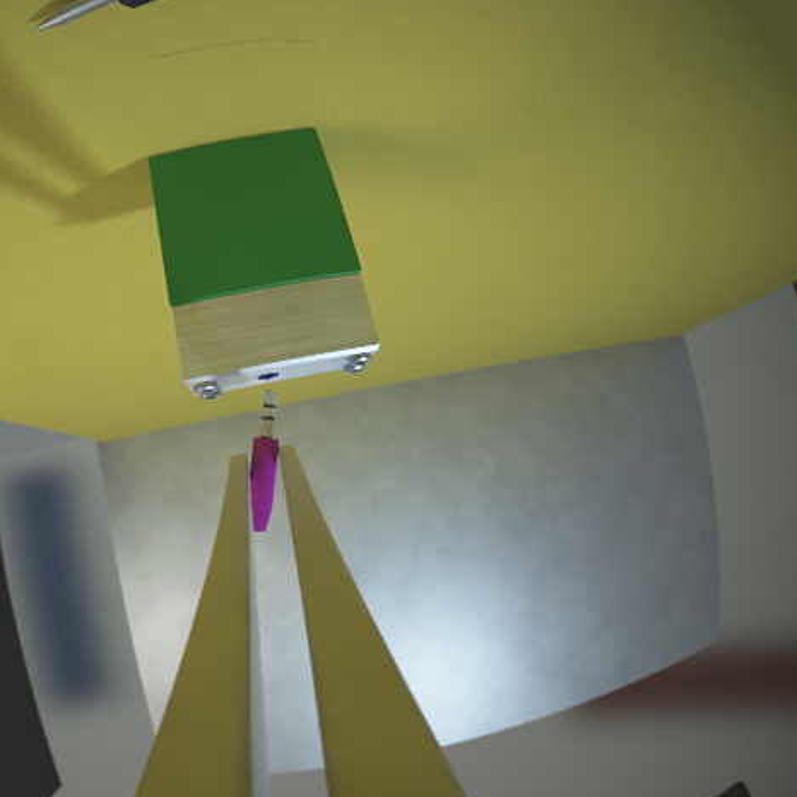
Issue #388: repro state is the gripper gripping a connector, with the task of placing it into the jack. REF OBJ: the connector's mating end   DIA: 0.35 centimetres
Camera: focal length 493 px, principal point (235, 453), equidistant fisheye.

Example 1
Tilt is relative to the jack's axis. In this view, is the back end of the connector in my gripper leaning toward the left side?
Yes
